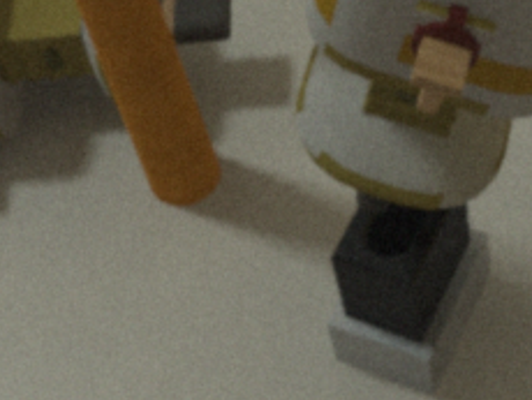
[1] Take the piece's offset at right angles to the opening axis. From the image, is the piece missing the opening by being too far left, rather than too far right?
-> Yes
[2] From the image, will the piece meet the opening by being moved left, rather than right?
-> No
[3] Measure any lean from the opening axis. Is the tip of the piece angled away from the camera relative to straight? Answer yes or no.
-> yes
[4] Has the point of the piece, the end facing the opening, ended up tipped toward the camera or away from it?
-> Away from it
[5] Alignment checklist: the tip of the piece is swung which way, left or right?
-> left
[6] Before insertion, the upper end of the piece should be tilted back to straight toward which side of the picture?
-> Left
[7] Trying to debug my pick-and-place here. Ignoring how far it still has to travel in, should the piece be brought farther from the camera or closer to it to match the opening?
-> Closer
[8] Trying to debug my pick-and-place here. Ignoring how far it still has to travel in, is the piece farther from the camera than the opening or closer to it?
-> Farther
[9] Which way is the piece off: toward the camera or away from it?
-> Away from the camera, 5 mm.
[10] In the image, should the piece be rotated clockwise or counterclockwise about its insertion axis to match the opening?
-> clockwise
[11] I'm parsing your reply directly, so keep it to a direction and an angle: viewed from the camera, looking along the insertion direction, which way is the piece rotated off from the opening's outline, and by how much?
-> counterclockwise 12°
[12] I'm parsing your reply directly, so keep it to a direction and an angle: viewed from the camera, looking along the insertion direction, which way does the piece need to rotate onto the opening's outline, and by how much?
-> clockwise 12°
